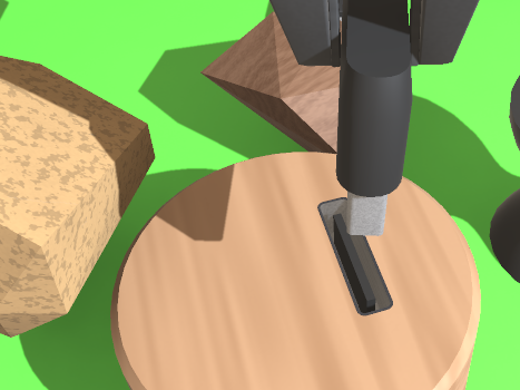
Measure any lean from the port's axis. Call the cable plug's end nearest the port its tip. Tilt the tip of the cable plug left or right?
Right
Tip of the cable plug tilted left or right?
Left
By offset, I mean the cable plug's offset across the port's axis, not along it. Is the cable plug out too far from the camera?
No
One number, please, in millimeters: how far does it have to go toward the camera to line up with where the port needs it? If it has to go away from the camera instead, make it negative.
-5 mm
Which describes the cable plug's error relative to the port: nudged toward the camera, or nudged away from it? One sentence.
It's nudged toward the camera.
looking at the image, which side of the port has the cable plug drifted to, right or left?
right
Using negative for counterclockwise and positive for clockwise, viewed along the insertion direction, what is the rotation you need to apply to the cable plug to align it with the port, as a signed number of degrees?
-19°
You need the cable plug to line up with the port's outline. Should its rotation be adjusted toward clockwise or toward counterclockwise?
It should be adjusted toward counterclockwise.
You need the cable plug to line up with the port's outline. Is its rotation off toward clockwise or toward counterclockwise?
It's off toward clockwise.
